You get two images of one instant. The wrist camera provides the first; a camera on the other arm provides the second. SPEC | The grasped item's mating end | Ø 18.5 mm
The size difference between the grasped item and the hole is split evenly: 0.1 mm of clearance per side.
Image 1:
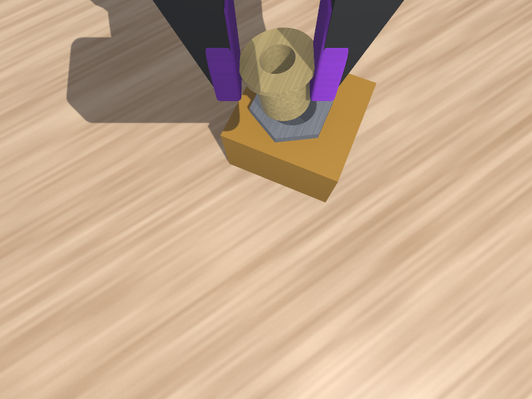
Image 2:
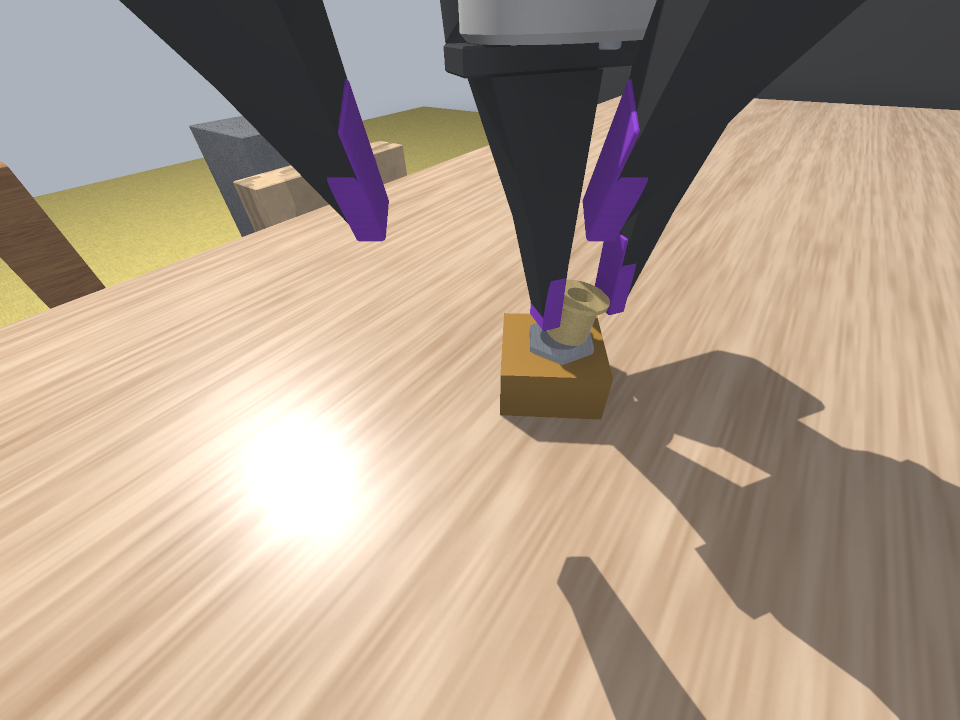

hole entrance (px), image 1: x=291, y=103
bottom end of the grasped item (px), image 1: x=285, y=99
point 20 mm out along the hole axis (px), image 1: x=296, y=66
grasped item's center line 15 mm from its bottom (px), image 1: x=279, y=70
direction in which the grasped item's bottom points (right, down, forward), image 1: [0.17, 0.32, 0.93]
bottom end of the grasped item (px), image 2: x=566, y=333
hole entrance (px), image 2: x=560, y=336
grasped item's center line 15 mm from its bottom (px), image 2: x=576, y=305
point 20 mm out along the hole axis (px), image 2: x=566, y=299
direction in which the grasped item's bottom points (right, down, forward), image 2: [-0.14, 0.75, 0.65]
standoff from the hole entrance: 0.17 cm
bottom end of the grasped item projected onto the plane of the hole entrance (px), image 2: x=566, y=335
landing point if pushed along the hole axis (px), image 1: x=285, y=102

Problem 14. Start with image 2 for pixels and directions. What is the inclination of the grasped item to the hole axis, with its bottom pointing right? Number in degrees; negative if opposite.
-9

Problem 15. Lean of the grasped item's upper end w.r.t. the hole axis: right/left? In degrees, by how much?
9° right

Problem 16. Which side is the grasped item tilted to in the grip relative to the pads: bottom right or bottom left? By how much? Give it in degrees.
10° left

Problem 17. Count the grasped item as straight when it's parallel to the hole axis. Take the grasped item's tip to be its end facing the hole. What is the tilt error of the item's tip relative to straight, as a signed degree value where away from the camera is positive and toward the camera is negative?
-4°
